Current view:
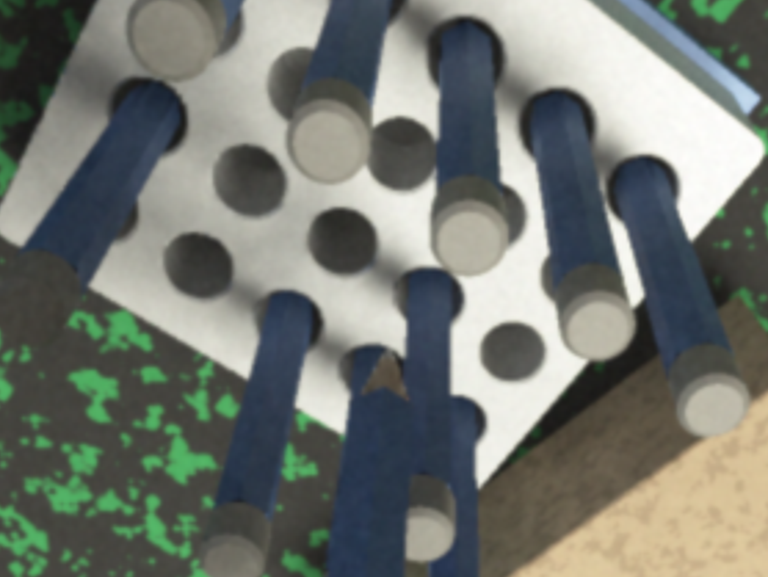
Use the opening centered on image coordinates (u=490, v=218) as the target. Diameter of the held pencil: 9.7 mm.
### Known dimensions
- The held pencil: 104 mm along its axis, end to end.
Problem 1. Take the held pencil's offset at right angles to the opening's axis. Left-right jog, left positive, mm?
-16.5 mm

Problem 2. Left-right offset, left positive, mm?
16.5 mm

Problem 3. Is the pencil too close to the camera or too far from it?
Too close
